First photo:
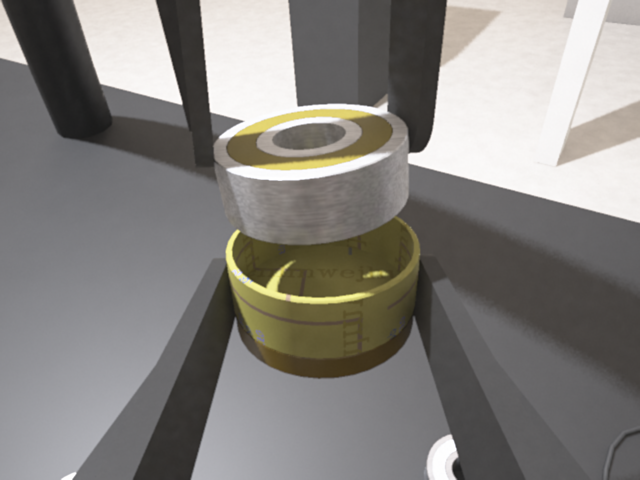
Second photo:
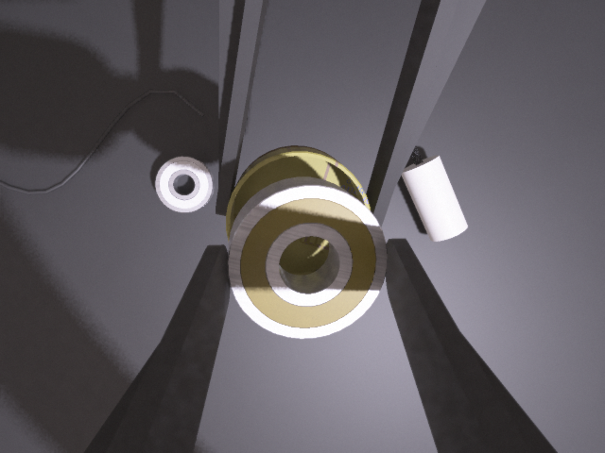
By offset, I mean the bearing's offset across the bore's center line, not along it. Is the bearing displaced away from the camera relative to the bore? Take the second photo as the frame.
Yes
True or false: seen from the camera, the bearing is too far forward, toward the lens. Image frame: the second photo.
False
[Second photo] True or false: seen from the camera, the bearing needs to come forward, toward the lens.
True
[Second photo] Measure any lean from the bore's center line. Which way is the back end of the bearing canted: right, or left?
It's canted right.
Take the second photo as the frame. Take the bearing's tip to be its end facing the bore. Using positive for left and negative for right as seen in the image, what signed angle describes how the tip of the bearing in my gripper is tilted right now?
4°
